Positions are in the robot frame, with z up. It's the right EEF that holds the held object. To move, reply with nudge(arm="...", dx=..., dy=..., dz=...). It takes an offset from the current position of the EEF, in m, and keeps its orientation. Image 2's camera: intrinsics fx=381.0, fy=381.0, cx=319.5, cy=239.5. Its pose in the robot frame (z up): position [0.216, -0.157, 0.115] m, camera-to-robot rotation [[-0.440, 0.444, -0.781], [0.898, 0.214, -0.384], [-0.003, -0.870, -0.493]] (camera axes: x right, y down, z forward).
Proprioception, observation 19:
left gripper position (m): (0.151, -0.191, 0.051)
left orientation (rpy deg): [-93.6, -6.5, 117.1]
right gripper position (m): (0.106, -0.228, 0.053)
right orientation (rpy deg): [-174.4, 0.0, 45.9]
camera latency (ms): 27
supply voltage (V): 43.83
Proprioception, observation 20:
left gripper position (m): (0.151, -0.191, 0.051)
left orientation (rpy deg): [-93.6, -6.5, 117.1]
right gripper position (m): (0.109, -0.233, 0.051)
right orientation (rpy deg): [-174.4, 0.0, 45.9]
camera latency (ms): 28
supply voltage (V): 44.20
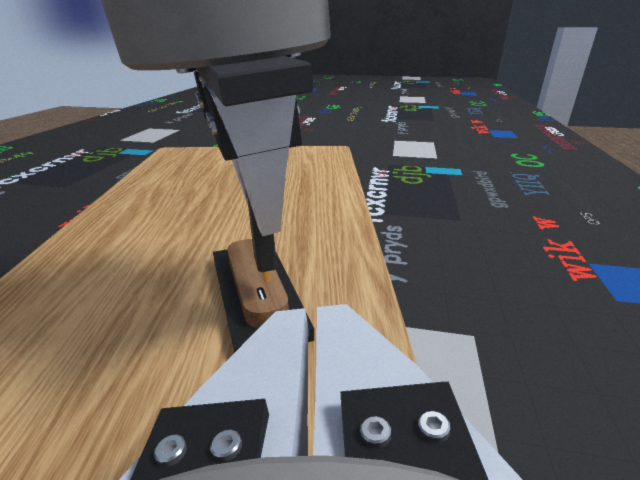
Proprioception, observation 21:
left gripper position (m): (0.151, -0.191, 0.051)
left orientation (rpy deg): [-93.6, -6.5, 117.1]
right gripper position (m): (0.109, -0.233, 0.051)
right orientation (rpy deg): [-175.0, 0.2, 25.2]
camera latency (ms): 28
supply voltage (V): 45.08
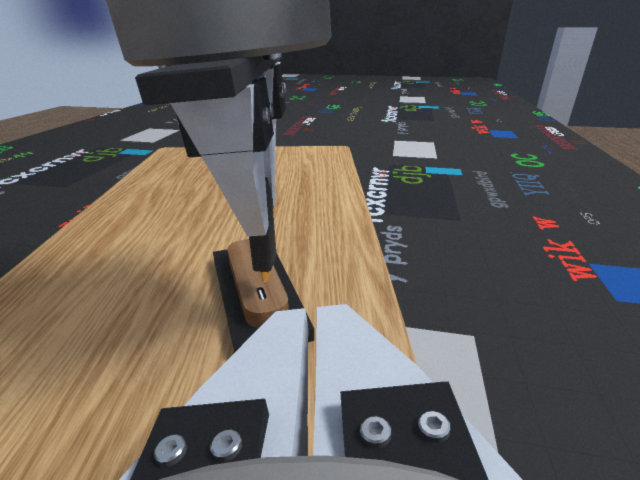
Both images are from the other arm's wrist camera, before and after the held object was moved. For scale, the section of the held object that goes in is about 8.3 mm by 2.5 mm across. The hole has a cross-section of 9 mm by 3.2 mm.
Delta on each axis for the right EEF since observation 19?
(0.003, -0.005, -0.002)
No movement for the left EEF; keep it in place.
nudge(arm="left", dx=0.000, dy=0.000, dz=0.000)
